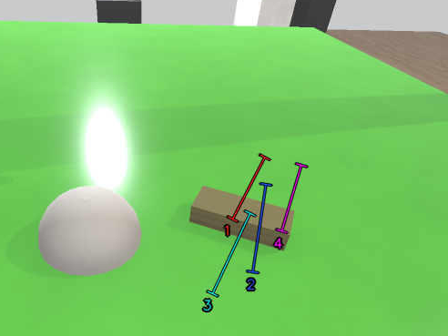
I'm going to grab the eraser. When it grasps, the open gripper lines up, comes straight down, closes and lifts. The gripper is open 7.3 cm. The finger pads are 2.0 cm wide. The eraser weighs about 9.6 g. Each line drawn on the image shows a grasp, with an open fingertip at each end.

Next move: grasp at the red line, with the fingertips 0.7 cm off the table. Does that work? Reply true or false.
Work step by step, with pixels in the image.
Open fingertips: [232, 219] and [264, 157]
Way in: a finger hits the eraser at [219, 210].
Answer: false
